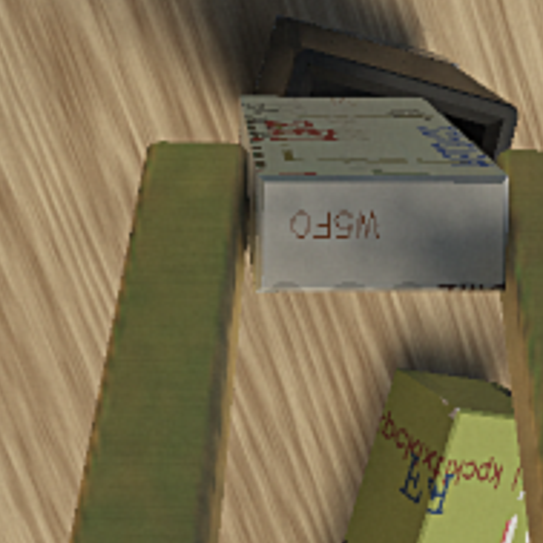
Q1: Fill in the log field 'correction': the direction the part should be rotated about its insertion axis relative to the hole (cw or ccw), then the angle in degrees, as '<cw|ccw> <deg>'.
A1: cw 15

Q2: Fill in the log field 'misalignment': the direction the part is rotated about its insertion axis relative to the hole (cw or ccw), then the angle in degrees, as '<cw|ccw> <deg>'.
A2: ccw 15

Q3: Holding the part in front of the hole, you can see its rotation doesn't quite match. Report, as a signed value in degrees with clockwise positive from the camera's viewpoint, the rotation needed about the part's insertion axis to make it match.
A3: +15 degrees

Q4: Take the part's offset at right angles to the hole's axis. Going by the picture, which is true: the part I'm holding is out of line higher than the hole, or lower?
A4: higher

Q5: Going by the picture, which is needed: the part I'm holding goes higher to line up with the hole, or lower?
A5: lower

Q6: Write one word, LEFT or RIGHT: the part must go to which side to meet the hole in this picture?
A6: RIGHT

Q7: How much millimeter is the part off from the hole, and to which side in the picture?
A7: 10.0 mm to the left

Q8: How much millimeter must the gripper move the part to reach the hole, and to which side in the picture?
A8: 10.0 mm to the right
